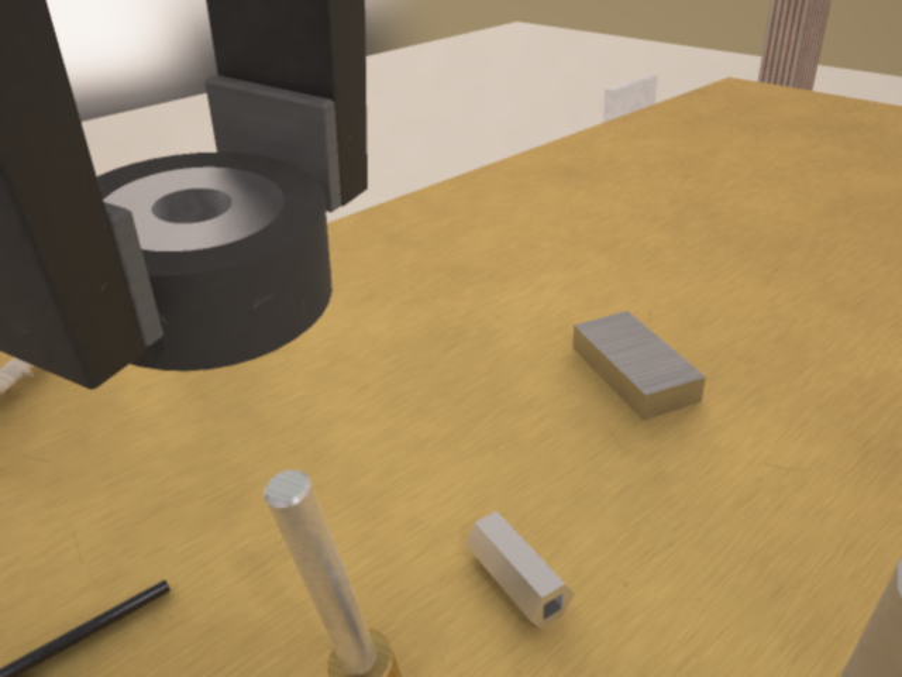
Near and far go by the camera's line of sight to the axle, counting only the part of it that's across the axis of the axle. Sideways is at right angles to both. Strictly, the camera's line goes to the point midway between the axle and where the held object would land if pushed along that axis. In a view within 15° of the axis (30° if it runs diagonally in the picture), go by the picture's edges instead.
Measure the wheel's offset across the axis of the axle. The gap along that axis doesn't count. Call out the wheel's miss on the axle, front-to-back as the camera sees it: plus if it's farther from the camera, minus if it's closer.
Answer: +4.8 mm
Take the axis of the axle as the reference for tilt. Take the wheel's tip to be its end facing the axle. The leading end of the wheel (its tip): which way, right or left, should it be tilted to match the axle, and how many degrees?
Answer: Right, 9°
